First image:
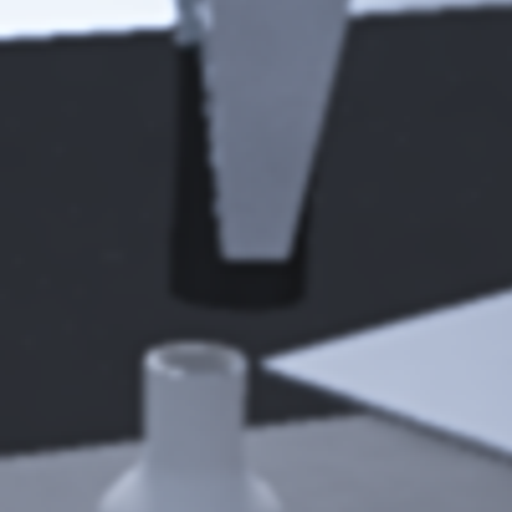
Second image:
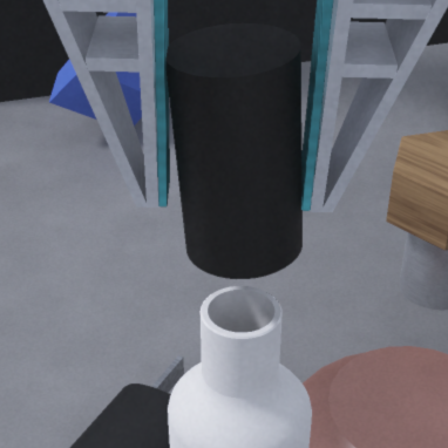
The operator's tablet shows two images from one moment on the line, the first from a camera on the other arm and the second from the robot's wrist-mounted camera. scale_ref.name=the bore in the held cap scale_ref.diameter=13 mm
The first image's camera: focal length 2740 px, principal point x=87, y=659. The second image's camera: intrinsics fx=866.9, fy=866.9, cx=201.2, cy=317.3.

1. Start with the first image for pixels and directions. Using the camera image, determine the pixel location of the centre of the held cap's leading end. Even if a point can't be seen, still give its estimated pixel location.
x=237, y=295

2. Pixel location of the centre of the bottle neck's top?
x=196, y=359

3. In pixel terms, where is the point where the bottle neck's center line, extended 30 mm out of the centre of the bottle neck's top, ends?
x=204, y=106

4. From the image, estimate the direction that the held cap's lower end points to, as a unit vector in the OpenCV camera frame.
[-0.03, 0.93, 0.35]

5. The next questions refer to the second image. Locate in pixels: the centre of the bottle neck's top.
x=241, y=310

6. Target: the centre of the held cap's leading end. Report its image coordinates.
x=244, y=245

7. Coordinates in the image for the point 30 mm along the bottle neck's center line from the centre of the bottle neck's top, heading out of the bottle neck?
x=244, y=115

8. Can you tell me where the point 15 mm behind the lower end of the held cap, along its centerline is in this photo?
x=238, y=148

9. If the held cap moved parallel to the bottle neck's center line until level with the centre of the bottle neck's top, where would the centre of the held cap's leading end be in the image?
x=243, y=290

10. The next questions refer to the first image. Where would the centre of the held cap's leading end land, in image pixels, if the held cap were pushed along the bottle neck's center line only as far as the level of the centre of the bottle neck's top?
x=234, y=360

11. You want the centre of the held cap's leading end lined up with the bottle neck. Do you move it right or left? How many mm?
4.5 mm left

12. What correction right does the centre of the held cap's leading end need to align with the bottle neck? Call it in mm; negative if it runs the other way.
-4.5

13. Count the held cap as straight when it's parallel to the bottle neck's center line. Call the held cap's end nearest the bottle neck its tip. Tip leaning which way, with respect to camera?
Toward the camera.

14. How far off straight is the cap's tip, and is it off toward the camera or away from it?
4°, toward the camera

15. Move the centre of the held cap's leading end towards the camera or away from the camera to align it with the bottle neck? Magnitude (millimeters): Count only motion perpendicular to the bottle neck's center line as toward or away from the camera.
0.3 mm towards
